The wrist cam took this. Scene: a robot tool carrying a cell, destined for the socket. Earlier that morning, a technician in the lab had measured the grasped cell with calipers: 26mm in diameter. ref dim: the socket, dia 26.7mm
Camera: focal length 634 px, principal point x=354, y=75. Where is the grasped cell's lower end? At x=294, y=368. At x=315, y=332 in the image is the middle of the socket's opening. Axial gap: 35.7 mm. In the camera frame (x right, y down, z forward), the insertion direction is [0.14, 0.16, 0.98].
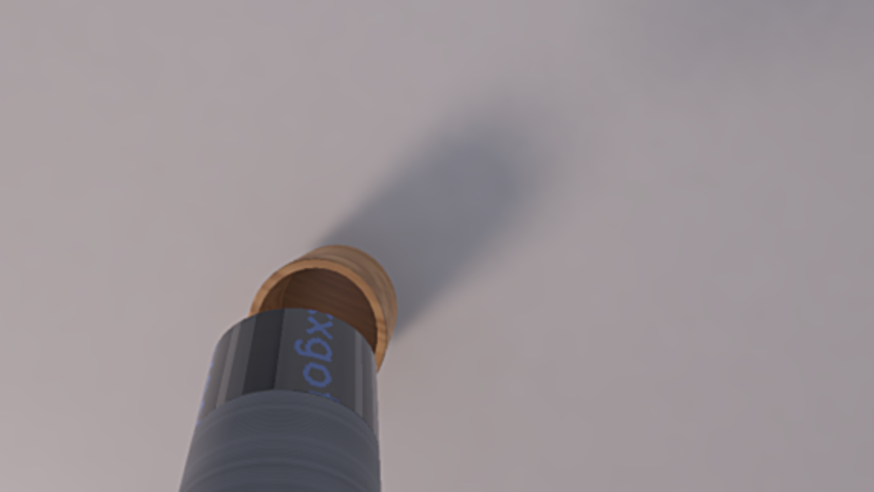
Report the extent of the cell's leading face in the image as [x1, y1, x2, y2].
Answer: [212, 306, 376, 423]
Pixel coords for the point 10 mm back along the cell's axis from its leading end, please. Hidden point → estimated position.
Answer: x=288, y=426
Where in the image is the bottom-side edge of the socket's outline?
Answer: x=315, y=398
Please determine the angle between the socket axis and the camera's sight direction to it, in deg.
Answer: 17
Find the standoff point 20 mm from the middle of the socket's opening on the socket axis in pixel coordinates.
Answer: x=293, y=358
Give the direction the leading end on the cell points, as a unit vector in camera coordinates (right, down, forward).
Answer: [0.00, -0.42, 0.91]
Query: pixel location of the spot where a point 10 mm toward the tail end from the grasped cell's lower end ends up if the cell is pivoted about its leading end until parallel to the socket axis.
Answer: x=277, y=389
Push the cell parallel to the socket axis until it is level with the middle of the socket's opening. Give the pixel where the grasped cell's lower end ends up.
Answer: x=333, y=318
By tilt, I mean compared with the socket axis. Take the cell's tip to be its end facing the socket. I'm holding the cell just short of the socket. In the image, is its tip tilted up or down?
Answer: Up
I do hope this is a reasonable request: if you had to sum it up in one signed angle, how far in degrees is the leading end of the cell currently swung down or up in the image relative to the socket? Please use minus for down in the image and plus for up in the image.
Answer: +34°
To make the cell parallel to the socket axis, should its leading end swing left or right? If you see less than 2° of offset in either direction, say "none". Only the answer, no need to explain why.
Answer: Right
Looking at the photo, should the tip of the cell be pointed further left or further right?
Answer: It should be pointed further right.
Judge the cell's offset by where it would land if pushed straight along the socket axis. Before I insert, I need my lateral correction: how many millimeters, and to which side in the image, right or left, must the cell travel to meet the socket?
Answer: 3.9 mm, left
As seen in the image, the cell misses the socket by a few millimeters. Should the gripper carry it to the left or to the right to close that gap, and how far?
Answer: To the left, 3.9 mm
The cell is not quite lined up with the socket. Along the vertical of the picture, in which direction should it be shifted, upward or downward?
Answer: Downward
